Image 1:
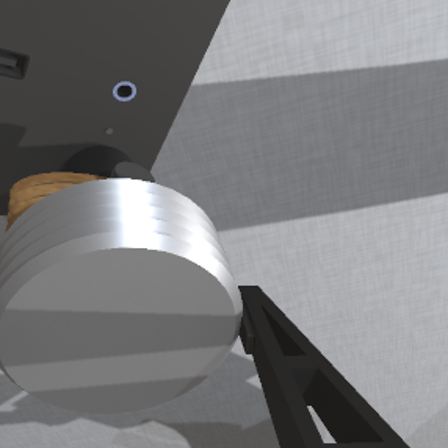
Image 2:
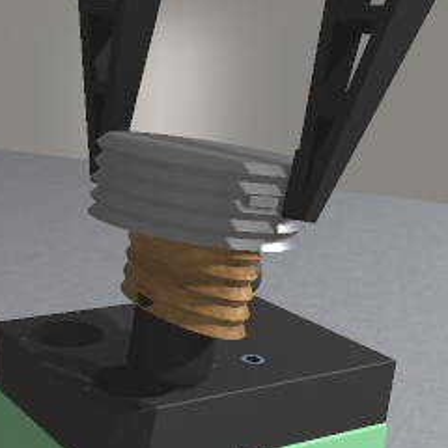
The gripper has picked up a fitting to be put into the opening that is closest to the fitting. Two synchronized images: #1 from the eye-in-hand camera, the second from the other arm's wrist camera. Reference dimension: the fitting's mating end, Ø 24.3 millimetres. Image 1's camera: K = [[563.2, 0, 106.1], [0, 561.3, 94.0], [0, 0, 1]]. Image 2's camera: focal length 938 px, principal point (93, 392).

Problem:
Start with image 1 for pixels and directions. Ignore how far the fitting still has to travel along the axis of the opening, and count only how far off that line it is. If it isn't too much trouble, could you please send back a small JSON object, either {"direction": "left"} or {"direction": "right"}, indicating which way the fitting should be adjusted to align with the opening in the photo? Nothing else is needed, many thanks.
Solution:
{"direction": "left"}

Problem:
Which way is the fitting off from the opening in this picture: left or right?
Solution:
right

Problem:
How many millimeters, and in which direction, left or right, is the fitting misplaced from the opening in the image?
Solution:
4.8 mm, right

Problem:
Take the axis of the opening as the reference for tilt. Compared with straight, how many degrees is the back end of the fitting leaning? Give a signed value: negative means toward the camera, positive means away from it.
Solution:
-6°

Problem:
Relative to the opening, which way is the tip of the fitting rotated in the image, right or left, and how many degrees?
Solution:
Left, 2 degrees

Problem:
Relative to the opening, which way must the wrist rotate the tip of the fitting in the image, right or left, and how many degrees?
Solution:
Right, 2 degrees

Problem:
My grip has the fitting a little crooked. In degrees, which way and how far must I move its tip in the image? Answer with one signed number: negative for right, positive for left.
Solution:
-2°

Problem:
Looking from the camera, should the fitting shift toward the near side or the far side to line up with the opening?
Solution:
Far side

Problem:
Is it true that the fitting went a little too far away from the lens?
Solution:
No
